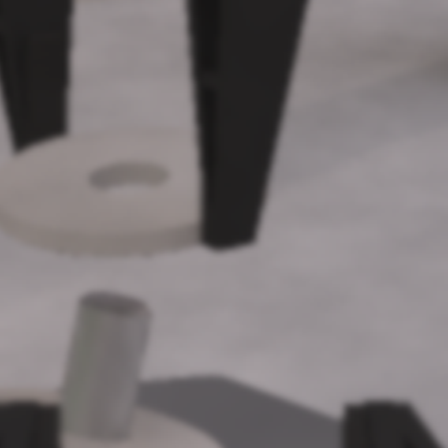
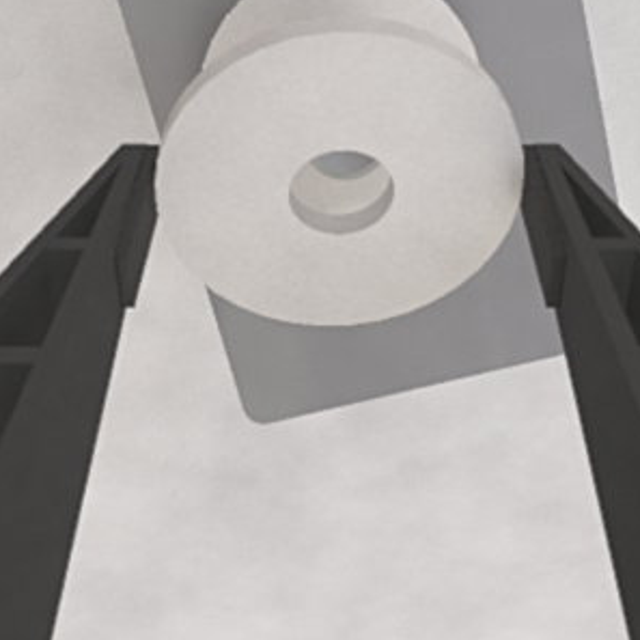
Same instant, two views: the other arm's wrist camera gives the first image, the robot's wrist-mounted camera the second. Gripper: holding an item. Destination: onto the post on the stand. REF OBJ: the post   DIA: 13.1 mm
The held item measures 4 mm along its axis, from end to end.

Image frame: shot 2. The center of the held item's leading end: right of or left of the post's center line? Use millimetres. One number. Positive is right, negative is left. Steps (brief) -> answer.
Leading end at x=339, y=173, post at x=346, y=140
Gap along the axis ≈ 17.0 mm
Pushed straight on, it lands at x=336, y=140
Its miss has a component of 10.1 px left
Scale that way ≈ 6.8 px/mm
Offset = 10.1 / 6.8 = 1.5 mm
Answer: -1.5

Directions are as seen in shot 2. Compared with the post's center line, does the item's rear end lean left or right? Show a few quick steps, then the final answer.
Leading end at x=339, y=173
10 mm back along its center line: x=344, y=221
If it were straight, that would be at x=341, y=196
The difference has a component of 3.7 px right
At about 8.02 px/mm, that's 3.7 / 8.02 = 0.5 mm
Its rear end leans asin(0.5 / 10) = 3° that way, so its leading end points left
Answer: right

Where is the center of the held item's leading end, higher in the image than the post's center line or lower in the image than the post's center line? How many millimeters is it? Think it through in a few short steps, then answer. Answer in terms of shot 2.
Leading end at x=339, y=173, post at x=346, y=140
Gap along the axis ≈ 17.0 mm
Pushed straight on, it lands at x=336, y=140
Its miss has a component of 0.6 px down in the image
Scale that way ≈ 6.58 px/mm
Offset = 0.6 / 6.58 = 0.1 mm
Answer: lower, 0.1 mm

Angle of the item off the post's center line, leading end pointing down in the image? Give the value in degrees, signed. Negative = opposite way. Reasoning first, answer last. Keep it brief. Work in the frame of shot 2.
Leading end at x=339, y=173
10 mm back along its center line: x=344, y=221
If it were straight, that would be at x=341, y=196
The difference has a component of 26.3 px down in the image
At about 7.62 px/mm, that's 26.3 / 7.62 = 3.5 mm
Its rear end leans asin(3.5 / 10) = 20° that way, so its leading end points up in the image
Answer: -20
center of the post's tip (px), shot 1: x=117, y=299
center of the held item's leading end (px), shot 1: x=130, y=200
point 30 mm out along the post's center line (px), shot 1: x=151, y=126
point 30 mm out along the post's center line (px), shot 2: x=354, y=203
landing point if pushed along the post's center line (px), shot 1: x=111, y=296

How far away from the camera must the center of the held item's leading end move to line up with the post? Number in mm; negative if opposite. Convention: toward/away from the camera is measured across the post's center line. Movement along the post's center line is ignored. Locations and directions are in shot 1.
-1.1

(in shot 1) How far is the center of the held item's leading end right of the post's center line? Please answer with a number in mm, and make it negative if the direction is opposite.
-1.0
